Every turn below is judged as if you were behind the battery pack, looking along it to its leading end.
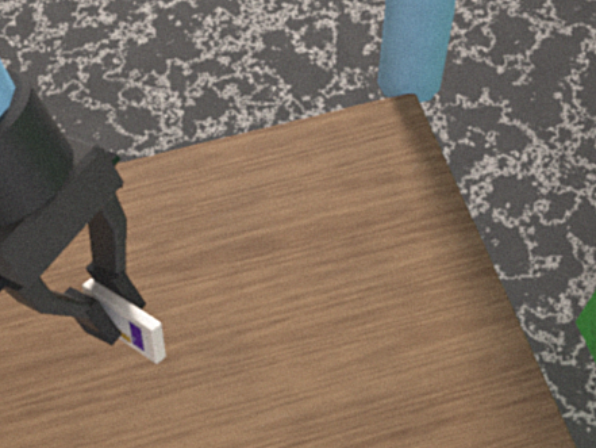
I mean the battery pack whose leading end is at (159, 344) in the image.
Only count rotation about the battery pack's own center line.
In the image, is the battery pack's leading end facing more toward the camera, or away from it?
Toward

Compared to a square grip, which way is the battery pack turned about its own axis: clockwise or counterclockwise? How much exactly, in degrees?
Counterclockwise, 15 deg

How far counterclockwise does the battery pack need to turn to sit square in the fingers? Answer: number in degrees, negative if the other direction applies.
-15
